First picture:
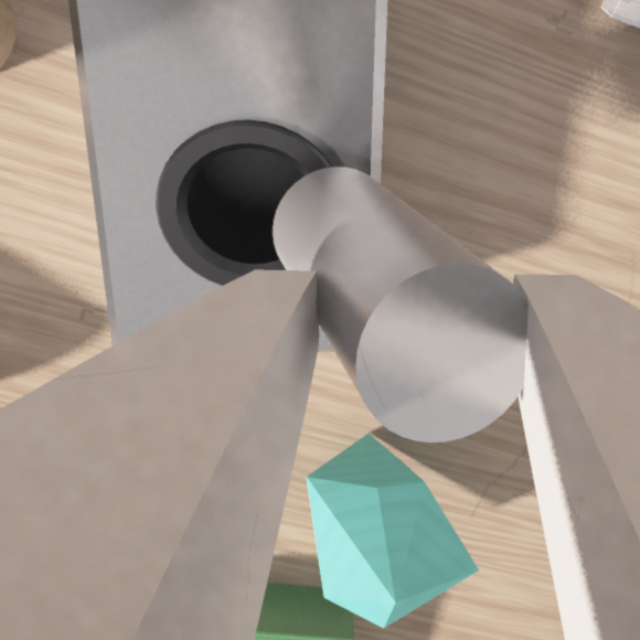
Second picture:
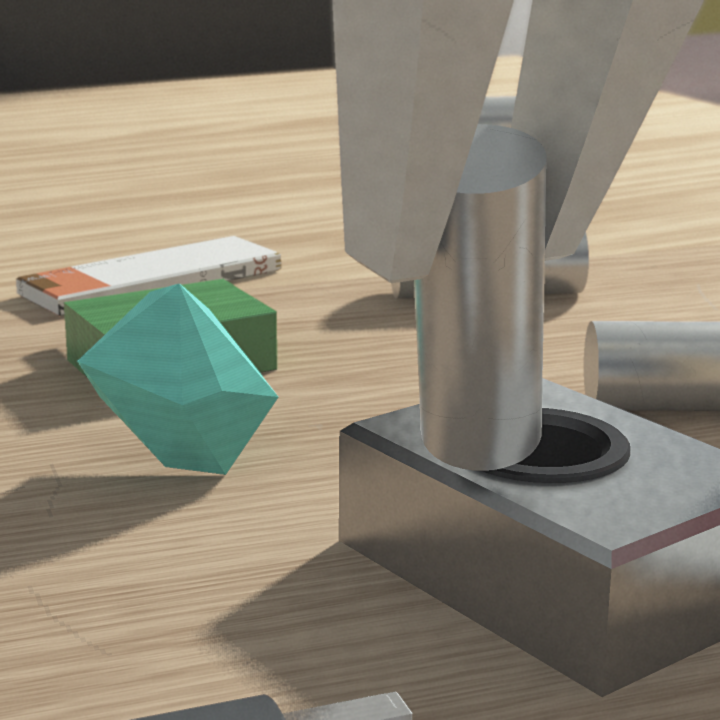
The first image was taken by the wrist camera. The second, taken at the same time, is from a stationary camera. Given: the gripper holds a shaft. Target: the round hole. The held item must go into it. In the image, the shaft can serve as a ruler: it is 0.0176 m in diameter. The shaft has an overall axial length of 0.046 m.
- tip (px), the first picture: (335, 228)
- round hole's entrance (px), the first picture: (250, 212)
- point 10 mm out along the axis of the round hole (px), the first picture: (243, 244)
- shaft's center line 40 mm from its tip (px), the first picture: (428, 332)
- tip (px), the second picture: (481, 430)
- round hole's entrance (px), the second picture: (540, 439)
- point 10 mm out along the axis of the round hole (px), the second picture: (544, 377)
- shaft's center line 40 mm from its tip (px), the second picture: (477, 195)
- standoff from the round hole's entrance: 4 mm
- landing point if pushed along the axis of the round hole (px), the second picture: (480, 457)
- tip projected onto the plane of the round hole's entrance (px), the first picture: (336, 215)
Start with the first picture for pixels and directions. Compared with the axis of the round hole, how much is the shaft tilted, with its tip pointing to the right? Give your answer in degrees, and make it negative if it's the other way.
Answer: -12.2
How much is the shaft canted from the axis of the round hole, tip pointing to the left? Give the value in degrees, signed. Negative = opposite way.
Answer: 12.2
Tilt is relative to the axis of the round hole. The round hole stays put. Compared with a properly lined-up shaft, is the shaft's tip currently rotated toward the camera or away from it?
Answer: The tip is rotated 13.4° away from the camera.
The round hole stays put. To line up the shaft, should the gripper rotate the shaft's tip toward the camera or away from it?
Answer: Rotate the tip 13.4° toward the camera.
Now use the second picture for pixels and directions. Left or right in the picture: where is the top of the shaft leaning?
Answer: Left
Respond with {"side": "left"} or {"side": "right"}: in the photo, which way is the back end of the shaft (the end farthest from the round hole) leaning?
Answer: {"side": "left"}
